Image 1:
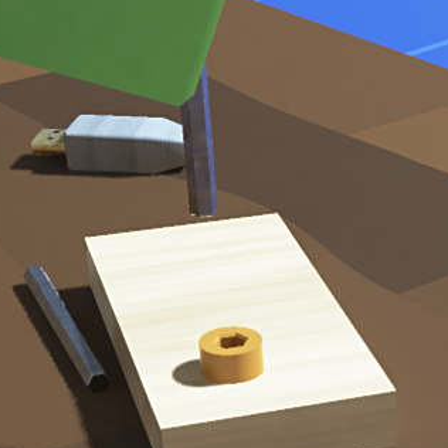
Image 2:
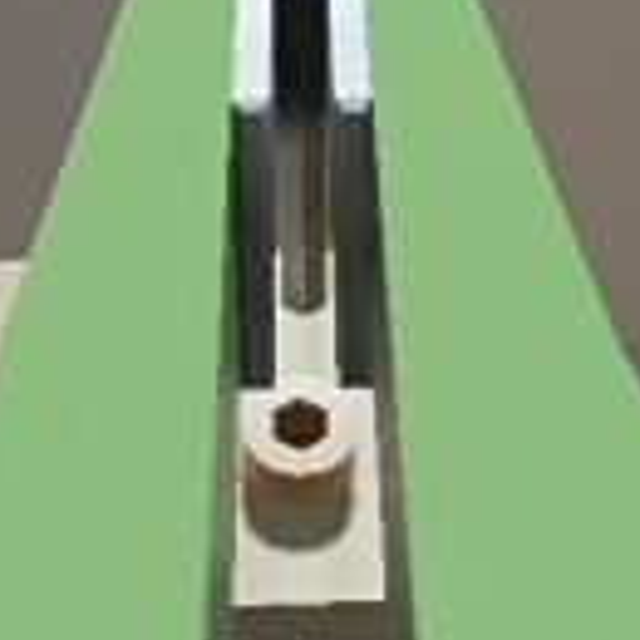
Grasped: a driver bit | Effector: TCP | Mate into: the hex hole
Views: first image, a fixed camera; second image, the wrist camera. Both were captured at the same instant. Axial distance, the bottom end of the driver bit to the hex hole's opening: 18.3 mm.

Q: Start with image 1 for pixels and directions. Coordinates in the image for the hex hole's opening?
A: (230, 340)

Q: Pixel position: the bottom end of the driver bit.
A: (203, 213)

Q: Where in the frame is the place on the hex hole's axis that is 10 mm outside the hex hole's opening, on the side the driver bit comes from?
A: (225, 271)

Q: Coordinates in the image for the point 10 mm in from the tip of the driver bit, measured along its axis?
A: (197, 136)

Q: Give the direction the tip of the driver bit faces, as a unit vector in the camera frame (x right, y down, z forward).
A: [0.00, 0.86, 0.52]

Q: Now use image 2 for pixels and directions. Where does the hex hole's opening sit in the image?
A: (300, 424)

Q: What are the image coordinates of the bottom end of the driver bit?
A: (304, 297)

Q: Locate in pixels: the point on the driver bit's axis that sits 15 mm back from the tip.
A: (302, 151)

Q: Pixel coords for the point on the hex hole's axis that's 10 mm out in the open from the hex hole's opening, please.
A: (302, 344)

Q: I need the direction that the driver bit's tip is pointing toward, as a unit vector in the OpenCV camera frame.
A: [0.01, 0.65, 0.76]

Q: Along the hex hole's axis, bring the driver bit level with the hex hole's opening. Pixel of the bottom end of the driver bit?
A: (300, 449)

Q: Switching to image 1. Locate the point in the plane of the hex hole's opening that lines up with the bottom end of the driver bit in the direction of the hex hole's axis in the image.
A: (214, 342)

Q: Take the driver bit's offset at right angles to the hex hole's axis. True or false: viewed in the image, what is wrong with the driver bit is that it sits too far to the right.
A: False

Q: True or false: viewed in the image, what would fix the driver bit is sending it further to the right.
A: True

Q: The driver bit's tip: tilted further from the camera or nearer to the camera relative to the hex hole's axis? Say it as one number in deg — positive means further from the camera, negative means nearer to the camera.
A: -1.5
